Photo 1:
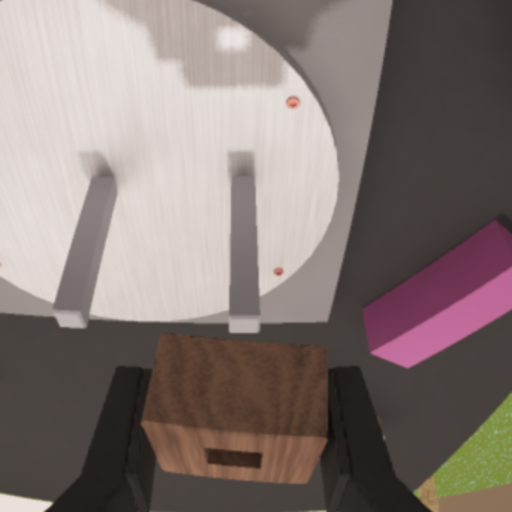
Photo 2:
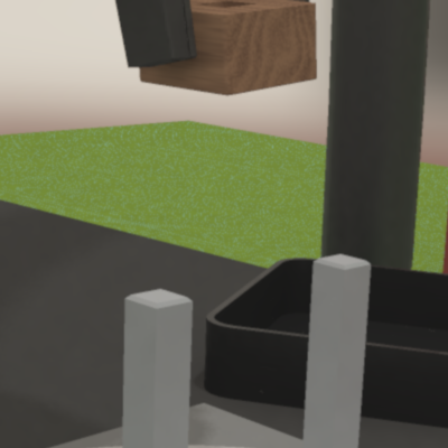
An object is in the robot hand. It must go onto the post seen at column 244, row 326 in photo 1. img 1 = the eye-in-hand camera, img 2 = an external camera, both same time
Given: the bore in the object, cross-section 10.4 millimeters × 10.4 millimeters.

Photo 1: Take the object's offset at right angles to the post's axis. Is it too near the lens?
Yes

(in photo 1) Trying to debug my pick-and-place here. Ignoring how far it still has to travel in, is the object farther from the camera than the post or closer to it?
Closer

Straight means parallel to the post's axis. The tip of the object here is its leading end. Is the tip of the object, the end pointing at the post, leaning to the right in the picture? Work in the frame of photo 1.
Yes
